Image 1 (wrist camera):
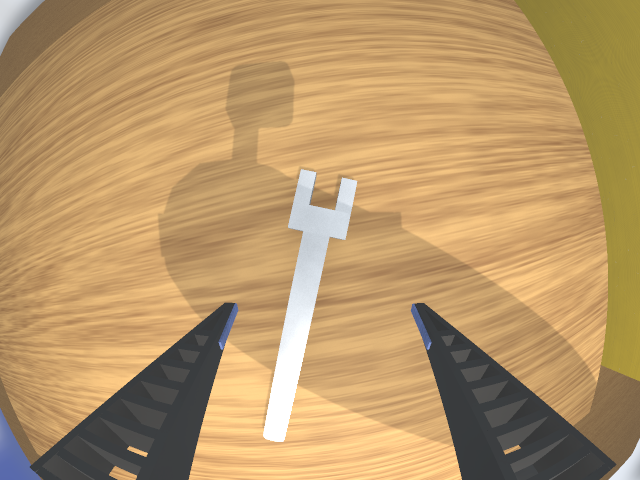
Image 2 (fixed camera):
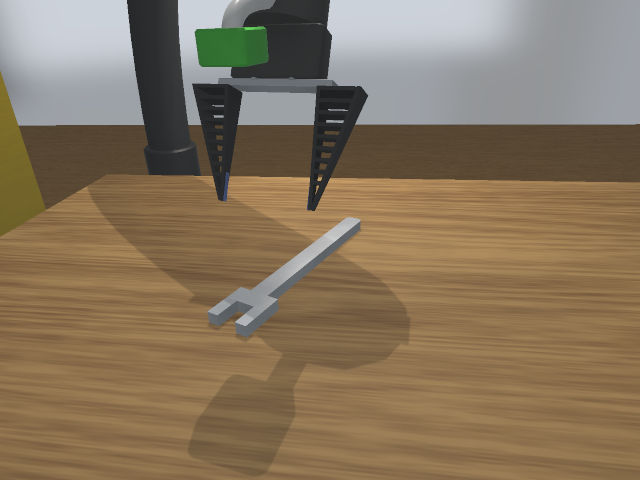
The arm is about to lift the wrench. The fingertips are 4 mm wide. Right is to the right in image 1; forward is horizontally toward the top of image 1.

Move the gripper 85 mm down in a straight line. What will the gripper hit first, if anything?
The table
